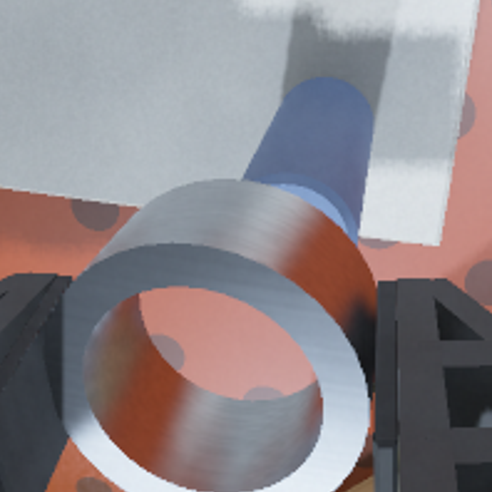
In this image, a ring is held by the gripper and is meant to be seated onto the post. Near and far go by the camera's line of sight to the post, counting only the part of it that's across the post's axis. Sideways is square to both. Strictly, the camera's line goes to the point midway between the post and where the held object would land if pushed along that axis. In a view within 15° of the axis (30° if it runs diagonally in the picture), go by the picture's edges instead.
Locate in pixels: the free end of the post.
[287, 240]
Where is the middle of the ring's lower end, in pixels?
[239, 313]
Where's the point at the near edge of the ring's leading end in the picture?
[281, 187]
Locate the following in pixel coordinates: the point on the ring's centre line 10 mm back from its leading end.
[208, 378]
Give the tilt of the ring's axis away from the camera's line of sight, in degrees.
32 degrees
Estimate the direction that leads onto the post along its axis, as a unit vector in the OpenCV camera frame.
[0.03, -0.39, 0.92]
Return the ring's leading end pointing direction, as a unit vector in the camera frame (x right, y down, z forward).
[0.06, -0.34, 0.94]
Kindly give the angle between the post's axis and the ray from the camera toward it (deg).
28 degrees
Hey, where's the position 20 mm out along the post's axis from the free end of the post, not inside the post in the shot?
[258, 334]
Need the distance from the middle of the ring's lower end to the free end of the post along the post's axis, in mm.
27.7 mm
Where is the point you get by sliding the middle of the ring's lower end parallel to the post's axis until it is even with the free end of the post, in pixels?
[286, 184]
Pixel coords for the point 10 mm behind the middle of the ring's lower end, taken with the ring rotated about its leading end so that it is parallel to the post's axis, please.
[213, 384]
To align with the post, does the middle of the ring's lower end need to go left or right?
Right
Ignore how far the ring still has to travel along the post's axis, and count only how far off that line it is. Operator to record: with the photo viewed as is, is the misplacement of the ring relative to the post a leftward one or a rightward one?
Leftward
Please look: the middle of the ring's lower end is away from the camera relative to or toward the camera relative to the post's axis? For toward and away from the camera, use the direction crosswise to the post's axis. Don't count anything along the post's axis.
Toward
